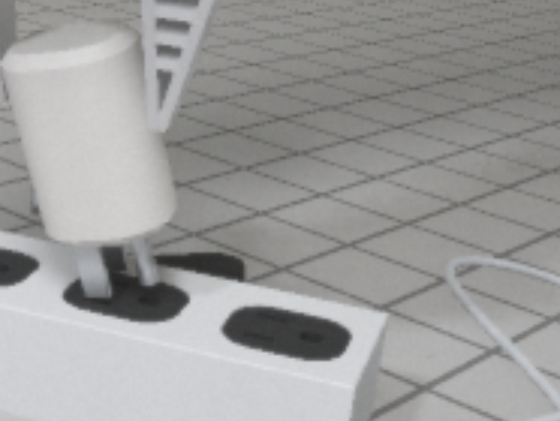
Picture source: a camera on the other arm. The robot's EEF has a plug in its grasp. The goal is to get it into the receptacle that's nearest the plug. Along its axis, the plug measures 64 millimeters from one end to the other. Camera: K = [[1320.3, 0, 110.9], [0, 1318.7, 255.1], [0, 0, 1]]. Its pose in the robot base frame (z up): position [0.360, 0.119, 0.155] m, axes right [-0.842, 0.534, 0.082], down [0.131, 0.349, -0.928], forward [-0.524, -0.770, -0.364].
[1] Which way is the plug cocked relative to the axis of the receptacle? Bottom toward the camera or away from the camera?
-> Away
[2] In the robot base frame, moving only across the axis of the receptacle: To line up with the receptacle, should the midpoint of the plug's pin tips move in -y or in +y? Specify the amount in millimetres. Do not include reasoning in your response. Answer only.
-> 0.0 mm
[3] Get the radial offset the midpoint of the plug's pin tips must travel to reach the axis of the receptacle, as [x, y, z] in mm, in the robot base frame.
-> [0.0, 0.0, 0.0]
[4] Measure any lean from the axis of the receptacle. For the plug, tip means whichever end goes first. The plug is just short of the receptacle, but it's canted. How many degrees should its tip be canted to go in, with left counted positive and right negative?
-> +17°
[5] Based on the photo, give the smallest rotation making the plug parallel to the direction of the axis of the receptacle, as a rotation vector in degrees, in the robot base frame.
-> [-6, -17, 0]
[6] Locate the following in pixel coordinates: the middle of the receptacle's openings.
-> (126, 296)
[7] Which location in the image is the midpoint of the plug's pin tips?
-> (127, 283)
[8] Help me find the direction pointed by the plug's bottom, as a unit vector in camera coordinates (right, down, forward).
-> [0.22, 0.88, 0.42]
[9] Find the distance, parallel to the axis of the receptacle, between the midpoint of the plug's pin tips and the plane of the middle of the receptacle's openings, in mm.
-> 3.3 mm
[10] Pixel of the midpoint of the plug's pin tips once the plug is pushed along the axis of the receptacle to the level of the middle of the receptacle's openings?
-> (126, 296)
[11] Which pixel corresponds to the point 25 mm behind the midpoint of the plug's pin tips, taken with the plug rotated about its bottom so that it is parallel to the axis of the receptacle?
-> (136, 187)
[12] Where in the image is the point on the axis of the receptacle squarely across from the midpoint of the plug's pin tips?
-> (127, 283)
